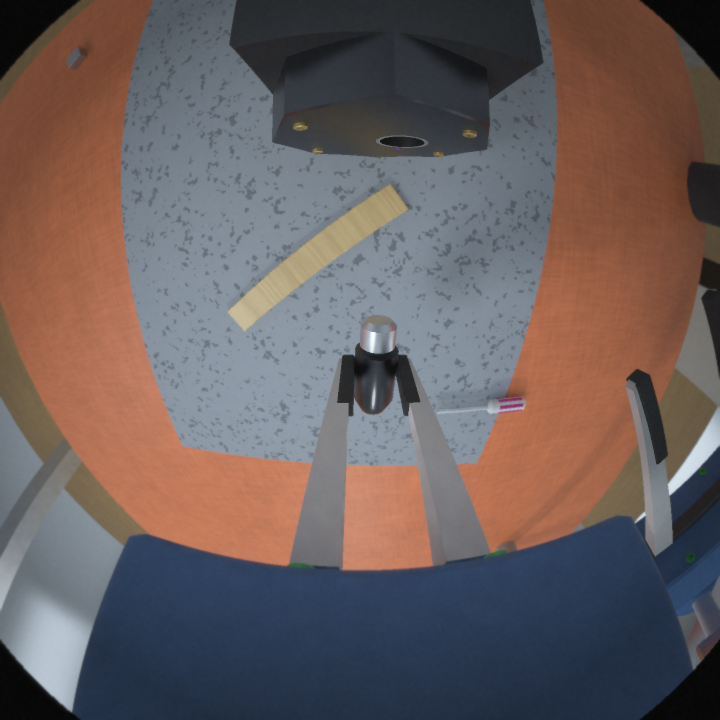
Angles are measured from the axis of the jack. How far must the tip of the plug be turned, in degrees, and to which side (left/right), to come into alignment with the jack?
2 degrees, left
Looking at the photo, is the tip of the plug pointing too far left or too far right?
It's pointing too far right.
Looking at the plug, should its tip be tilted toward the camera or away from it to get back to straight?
away
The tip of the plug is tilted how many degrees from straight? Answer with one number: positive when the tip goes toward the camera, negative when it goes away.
+2°
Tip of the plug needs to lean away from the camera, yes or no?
Yes
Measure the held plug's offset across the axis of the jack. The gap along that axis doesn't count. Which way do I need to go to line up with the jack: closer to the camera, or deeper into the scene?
Closer to the camera.
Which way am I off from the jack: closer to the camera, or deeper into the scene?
Deeper into the scene.
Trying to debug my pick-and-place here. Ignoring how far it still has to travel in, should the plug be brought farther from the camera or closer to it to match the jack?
Closer
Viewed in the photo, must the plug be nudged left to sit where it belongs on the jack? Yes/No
No
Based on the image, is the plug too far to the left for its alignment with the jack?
Yes
